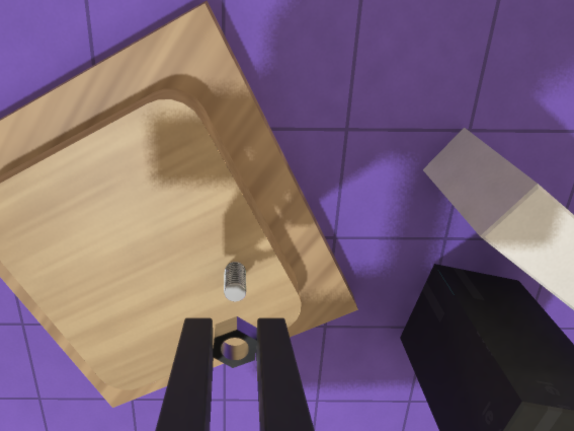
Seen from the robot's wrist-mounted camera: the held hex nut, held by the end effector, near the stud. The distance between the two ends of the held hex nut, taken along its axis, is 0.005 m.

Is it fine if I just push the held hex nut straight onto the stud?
Yes. It's lined up and straight, so push it straight on.
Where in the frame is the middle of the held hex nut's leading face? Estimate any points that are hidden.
[234, 334]
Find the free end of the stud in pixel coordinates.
[235, 292]
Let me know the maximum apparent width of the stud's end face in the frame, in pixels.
22
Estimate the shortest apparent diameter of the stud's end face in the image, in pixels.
18
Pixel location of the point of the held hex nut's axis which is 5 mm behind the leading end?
[234, 348]
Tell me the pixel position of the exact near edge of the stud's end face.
[235, 283]
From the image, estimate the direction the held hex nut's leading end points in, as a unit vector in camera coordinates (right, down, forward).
[0.00, -0.46, 0.89]
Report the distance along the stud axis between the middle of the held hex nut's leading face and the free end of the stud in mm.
17.1 mm
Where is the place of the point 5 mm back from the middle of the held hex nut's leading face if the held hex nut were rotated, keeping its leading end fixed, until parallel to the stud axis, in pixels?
[234, 349]
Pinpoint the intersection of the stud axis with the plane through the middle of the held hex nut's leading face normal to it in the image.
[234, 334]
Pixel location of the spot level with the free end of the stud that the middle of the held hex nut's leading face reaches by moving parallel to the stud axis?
[235, 292]
